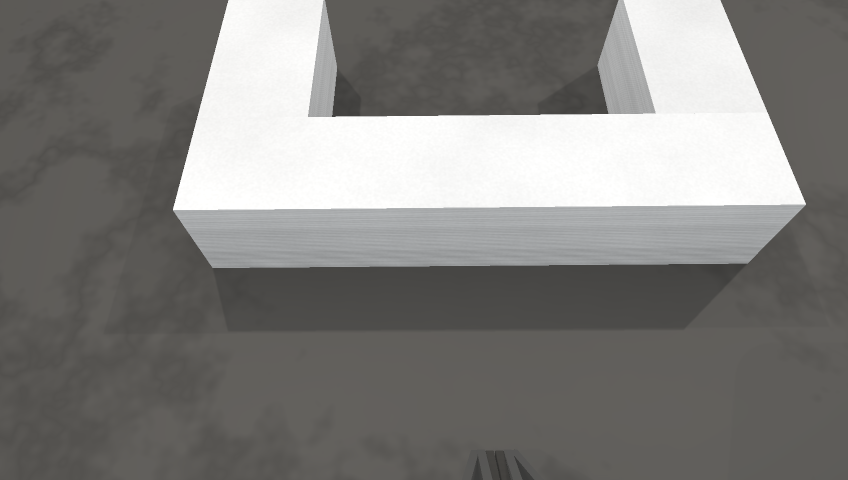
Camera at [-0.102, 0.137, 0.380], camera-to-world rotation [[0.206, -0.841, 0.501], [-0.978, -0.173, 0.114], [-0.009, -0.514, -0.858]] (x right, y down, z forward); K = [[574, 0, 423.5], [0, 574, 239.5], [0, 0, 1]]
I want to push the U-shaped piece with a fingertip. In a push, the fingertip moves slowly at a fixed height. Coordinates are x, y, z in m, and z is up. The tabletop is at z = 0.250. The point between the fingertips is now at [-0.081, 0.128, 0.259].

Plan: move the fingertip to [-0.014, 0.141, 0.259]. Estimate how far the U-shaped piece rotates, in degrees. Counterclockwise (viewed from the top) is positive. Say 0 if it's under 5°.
0

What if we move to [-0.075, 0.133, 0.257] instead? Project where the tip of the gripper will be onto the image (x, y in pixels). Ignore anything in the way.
[471, 434]
